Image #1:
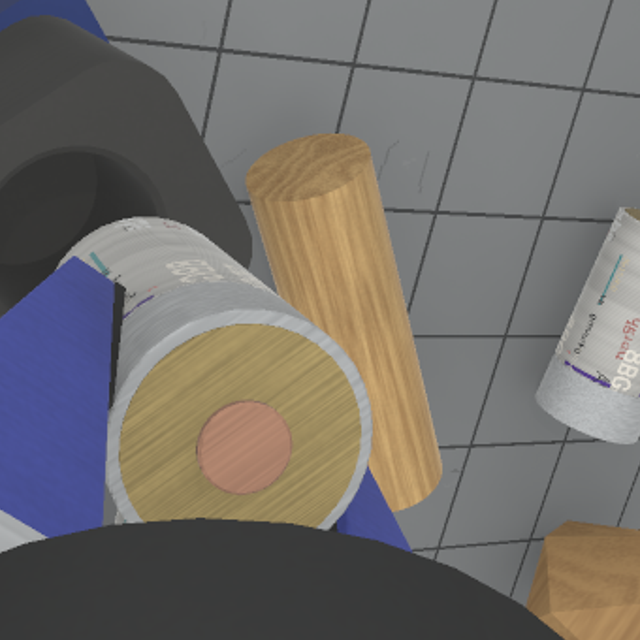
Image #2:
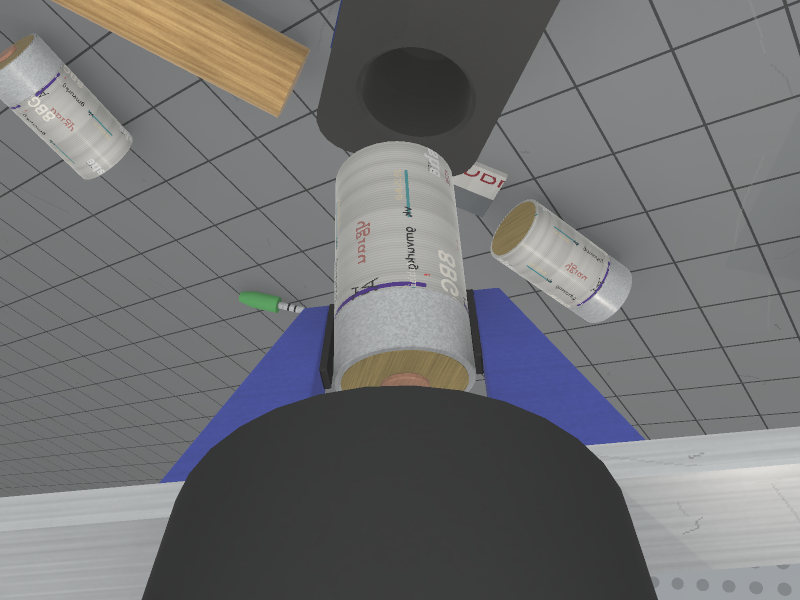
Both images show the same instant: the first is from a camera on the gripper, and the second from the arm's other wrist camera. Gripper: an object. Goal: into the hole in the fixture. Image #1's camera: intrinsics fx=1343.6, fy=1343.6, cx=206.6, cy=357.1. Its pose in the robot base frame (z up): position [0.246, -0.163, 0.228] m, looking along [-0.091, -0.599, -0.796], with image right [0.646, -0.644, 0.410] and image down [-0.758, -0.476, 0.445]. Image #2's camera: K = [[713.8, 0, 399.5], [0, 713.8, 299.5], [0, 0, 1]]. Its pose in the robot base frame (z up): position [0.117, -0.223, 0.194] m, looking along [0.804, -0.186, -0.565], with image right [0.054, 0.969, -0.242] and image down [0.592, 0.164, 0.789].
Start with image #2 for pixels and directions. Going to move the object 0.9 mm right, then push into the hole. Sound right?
No. Swing the object's back end 11° left and 2° to the far side, pivoting on its tip. Then make that move, and slide it straight in.

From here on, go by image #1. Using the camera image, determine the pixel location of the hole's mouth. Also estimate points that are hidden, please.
(73, 245)

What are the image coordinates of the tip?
(142, 316)

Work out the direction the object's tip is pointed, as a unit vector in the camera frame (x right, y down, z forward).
[-0.23, -0.27, 0.94]

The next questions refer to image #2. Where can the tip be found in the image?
(394, 183)

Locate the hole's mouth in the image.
(415, 97)

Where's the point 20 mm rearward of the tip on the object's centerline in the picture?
(398, 254)

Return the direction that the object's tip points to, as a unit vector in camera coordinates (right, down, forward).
[-0.04, -0.82, 0.57]

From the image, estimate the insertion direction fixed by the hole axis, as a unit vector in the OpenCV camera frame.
[0.14, -0.82, 0.55]

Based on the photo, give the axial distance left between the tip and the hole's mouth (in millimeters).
28.9

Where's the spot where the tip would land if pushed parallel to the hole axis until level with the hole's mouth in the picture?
(411, 97)

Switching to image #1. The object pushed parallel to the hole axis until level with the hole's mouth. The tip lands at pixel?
(78, 248)

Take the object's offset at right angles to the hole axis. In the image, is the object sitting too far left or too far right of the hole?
Right

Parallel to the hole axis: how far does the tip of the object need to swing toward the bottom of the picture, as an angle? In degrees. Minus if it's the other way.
-7

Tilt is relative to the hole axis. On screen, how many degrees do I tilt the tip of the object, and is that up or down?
7°, up
